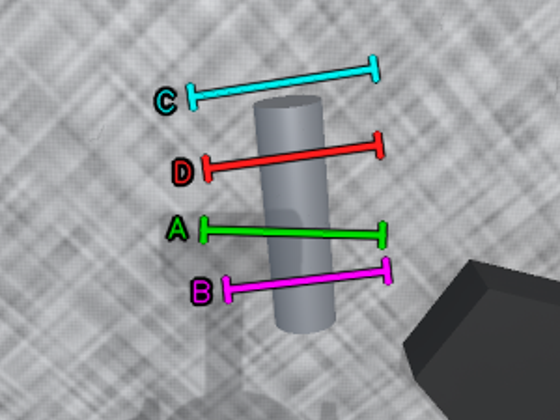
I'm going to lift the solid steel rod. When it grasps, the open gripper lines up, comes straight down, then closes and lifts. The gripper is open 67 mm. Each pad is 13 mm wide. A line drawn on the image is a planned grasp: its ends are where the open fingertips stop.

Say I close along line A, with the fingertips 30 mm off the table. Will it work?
No
